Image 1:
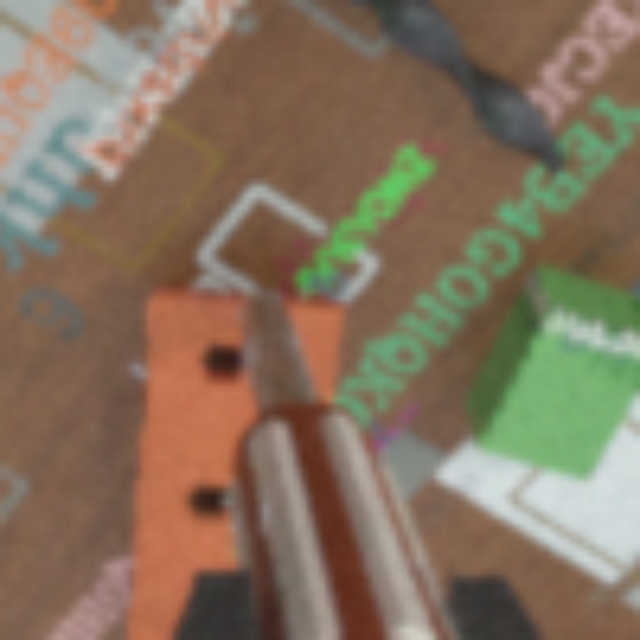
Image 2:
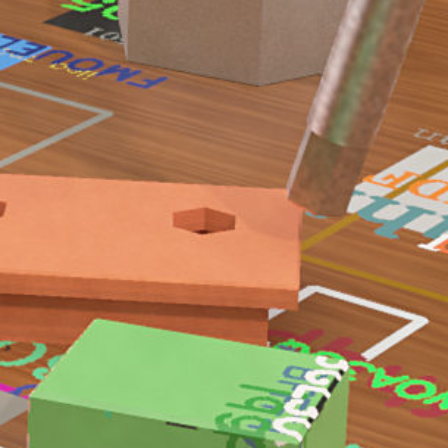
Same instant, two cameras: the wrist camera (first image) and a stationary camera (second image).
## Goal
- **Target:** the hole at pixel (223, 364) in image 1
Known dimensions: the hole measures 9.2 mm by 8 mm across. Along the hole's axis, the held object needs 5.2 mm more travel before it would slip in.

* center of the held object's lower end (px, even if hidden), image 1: (262, 312)
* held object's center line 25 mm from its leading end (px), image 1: (274, 357)
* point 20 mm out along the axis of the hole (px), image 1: (224, 432)
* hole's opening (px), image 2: (203, 220)
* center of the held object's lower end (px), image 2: (314, 203)
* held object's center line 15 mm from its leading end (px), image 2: (353, 95)
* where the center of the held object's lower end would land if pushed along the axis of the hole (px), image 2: (312, 242)
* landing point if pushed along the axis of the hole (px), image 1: (261, 296)
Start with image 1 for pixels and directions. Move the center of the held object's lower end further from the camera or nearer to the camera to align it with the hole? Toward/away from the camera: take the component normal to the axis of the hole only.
further
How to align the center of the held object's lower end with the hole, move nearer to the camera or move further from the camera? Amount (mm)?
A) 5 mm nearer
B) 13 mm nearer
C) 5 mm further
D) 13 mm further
D
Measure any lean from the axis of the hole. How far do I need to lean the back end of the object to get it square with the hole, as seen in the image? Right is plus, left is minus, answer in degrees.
-2.9°
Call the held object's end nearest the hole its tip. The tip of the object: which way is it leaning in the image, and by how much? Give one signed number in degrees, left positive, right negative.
2.9°
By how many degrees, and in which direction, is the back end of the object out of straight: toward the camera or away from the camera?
14.9°, toward the camera
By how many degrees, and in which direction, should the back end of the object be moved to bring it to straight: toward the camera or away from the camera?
14.9°, away from the camera
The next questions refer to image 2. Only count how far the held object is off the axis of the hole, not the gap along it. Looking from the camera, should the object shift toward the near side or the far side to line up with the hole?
Far side
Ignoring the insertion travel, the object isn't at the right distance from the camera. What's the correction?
Move it farther from the camera.
